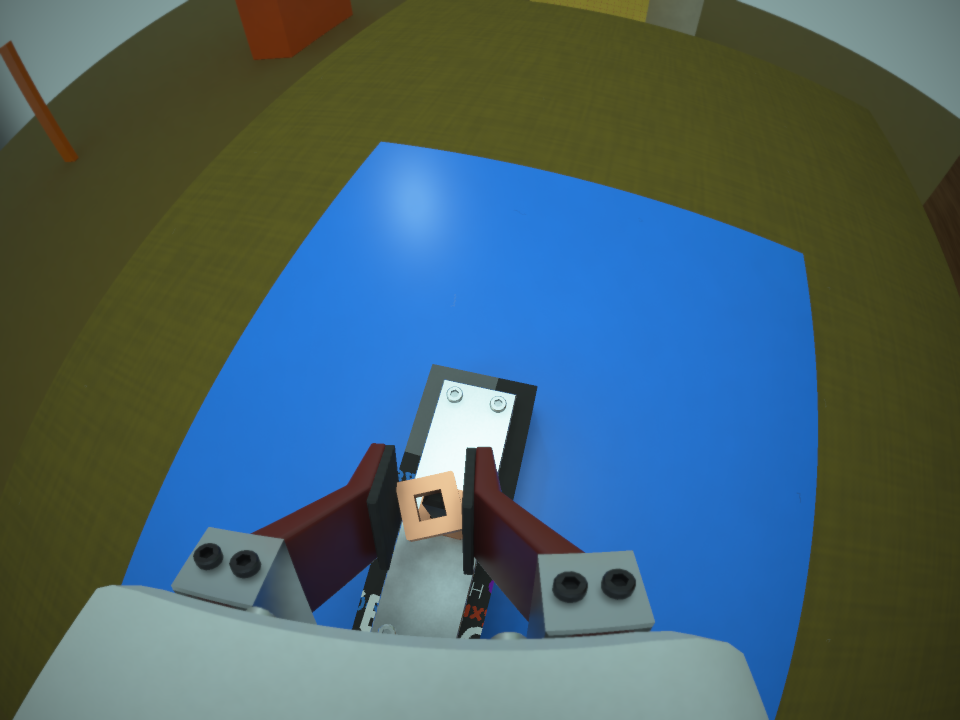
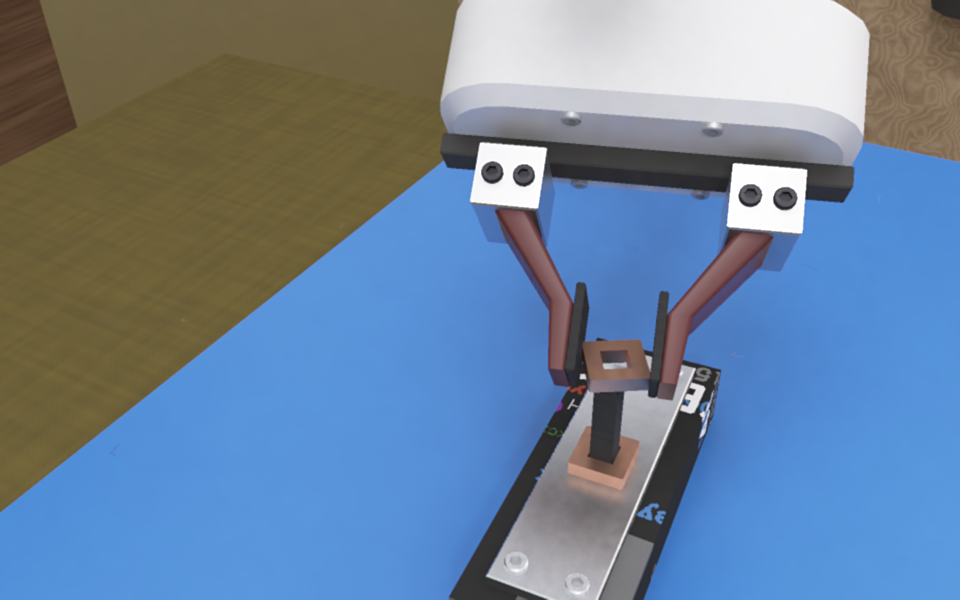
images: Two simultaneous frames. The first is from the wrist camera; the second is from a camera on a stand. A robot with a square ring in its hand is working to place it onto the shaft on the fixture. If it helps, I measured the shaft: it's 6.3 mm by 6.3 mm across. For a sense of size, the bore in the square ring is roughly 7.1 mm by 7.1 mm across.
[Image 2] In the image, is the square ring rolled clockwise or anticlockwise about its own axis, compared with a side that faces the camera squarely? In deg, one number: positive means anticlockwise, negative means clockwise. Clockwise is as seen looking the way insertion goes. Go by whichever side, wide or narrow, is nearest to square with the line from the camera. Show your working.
Across its lower end, its midline runs from [584, 373] to [644, 371]
Square to the camera, that would run from [584, 369] to [645, 375]
So it's rolled about 13° anticlockwise
Answer: 13

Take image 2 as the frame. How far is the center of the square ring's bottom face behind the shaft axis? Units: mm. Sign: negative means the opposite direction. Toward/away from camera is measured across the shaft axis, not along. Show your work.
Image 2: lower end at [614, 372], shaft at [610, 382]
Image 1: lower end at [432, 508], shaft at [435, 494]
Let g be the gap along the axis, d the offset away from image 2's camera, and s the offset to the right in image 2
s ≈ 0.9 mm
In image 2 it looks 2.6 mm out along the axis: 0.75 g + 0.66 d = 2.6
In image 1 it looks -2.8 mm out along the axis: 0.22 g - 0.88 d + 0.43 s = -2.8
Solving: g = 0.2 mm, d = 3.7 mm
Answer: 3.7

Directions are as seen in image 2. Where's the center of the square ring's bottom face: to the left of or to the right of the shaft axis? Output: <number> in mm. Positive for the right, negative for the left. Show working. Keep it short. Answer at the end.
Lower end at [614, 372], shaft at [610, 382]
Gap along the axis ≈ 0.2 mm
Pushed straight on, it lands at [614, 372]
Its miss has a component of 3.8 px to the right
Scale that way ≈ 4.01 px/mm
Offset = 3.8 / 4.01 = 0.9 mm
Answer: 0.9

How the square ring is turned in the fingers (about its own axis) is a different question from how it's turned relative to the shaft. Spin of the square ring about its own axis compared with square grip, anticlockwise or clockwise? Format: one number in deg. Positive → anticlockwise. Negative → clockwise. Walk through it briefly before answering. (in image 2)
Across its lower end, its midline runs from [584, 373] to [644, 371]
Square in the fingers, that would run from [584, 368] to [644, 376]
So it's rolled about 15° anticlockwise
Answer: 15

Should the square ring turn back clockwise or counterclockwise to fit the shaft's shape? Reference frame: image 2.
clockwise

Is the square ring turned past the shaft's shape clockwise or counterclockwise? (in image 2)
counterclockwise
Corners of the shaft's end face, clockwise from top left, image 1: [431, 486], [443, 489], [440, 501], [428, 498]
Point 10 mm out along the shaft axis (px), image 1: [431, 486]
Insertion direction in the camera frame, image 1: [0.01, 0.48, 0.88]
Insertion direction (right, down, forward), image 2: [0.02, 0.81, 0.59]
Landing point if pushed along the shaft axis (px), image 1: [432, 508]

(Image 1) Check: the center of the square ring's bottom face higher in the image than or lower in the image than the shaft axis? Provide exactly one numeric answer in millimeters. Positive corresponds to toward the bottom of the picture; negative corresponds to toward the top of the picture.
3.7

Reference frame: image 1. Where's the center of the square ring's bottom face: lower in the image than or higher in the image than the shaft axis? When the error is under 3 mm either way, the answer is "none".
Lower
